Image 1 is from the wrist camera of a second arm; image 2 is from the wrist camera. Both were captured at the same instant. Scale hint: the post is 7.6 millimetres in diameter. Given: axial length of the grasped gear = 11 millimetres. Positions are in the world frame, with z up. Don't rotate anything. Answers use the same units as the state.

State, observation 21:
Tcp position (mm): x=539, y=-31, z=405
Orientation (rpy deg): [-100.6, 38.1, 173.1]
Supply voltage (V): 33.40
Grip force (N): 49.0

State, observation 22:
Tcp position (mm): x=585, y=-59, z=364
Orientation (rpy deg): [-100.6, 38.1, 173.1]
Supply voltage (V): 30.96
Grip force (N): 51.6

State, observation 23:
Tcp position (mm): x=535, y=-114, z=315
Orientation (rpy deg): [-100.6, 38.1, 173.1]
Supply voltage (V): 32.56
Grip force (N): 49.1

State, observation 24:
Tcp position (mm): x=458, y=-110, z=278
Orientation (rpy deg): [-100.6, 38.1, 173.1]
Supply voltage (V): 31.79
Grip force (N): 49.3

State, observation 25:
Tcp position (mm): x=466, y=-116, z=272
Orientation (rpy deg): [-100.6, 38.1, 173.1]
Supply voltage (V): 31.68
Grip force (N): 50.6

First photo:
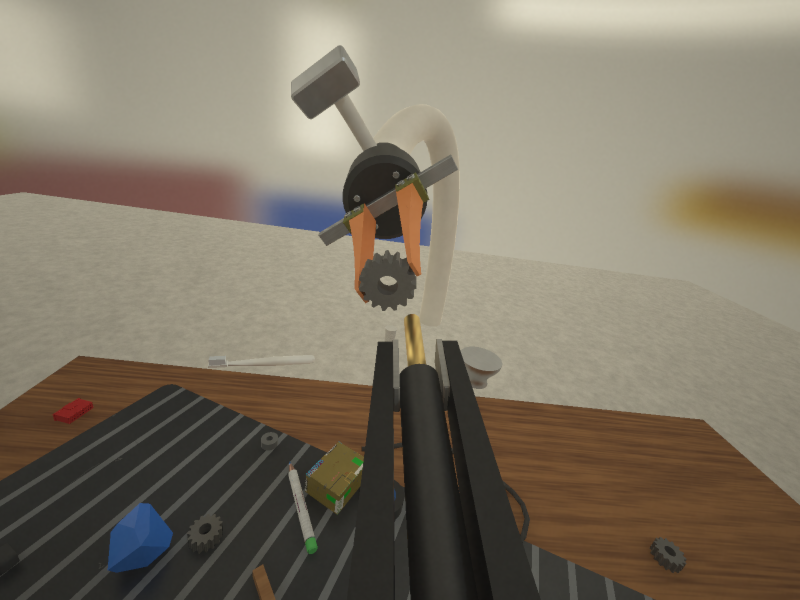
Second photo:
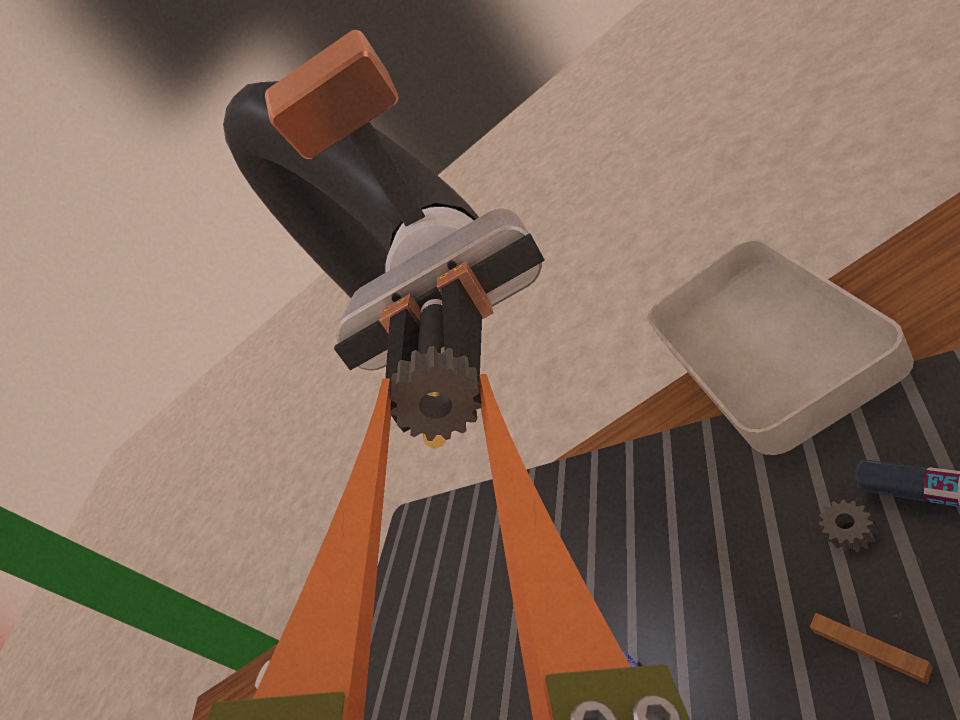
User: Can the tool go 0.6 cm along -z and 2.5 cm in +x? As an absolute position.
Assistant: x=491, y=-116, z=266
